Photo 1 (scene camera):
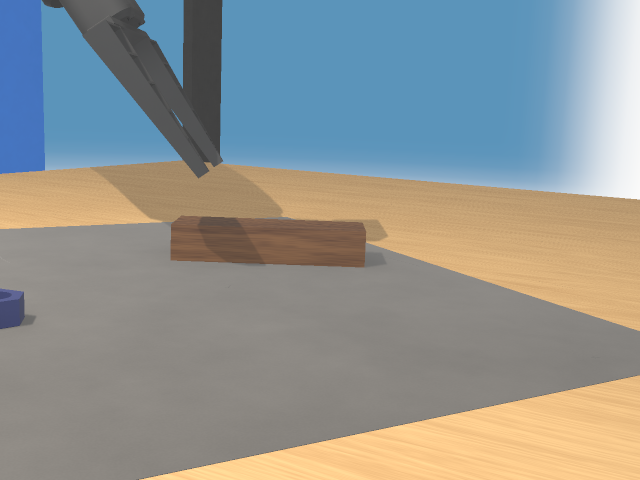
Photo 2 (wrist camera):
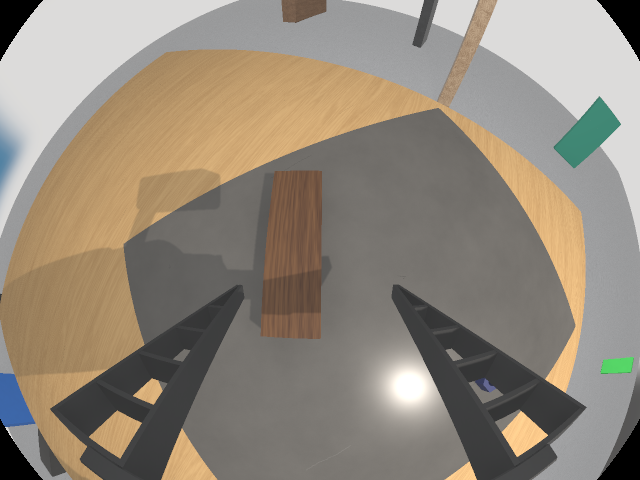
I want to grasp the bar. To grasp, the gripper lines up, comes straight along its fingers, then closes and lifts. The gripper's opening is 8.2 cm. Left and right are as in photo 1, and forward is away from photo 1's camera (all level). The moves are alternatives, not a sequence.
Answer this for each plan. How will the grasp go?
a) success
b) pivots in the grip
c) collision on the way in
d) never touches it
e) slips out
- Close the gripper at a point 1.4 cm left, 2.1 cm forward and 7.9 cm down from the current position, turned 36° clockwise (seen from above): c
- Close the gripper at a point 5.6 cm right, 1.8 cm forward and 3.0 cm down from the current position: d
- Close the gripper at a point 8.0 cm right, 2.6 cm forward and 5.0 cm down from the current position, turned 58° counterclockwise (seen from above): c
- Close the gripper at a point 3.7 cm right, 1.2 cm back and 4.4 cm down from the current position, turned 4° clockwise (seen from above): c
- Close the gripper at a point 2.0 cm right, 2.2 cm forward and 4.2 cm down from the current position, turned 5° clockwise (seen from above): a
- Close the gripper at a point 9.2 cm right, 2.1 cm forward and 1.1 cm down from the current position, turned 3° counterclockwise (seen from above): d
